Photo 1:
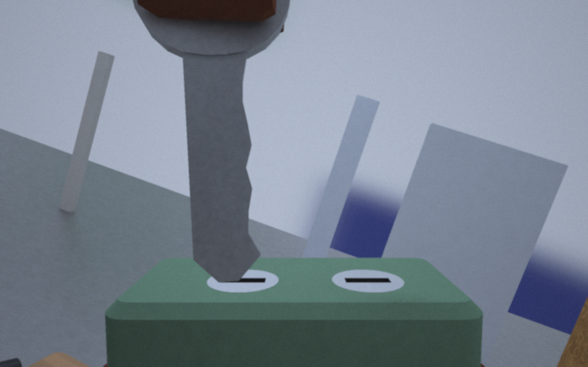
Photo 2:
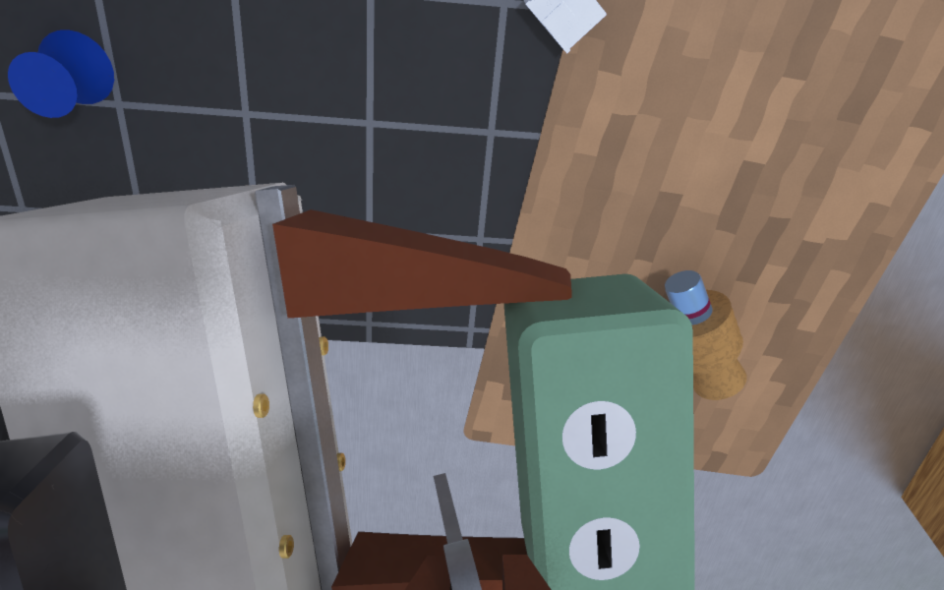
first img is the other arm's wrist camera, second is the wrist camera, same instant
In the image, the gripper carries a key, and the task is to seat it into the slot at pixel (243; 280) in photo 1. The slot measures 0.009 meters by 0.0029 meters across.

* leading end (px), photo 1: (229, 279)
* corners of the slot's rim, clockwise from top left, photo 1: (222, 278), (265, 278), (264, 282), (219, 282)
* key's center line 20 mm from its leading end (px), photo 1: (220, 123)
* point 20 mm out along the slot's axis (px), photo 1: (242, 181)
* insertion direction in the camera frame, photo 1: [0.00, 1.00, 0.09]
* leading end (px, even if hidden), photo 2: (442, 488)
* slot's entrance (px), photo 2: (599, 435)
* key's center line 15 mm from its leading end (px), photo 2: (452, 531)
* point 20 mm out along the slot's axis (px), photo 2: (626, 489)
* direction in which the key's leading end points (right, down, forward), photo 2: [-0.15, -0.17, 0.97]
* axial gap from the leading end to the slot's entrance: 10 mm
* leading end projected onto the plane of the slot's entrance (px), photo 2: (442, 460)
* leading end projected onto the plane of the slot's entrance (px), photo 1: (230, 355)
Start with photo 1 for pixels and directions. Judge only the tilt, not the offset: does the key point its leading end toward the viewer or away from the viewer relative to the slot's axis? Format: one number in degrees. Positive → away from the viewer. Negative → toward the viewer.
-7
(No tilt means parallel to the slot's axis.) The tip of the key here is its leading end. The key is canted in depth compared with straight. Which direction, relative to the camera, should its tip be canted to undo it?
Away from the camera
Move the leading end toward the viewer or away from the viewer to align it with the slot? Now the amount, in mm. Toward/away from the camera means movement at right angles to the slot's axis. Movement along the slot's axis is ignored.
31 mm away
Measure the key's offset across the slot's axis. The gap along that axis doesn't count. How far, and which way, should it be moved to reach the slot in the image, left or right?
2 mm right
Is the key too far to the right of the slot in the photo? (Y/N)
N
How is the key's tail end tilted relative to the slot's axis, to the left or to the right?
left
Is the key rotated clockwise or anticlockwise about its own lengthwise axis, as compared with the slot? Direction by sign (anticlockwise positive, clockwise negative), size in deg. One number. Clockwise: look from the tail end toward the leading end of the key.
+6
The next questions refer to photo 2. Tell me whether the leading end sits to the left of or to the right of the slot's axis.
left
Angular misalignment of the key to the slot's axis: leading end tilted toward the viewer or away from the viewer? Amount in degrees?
2° away
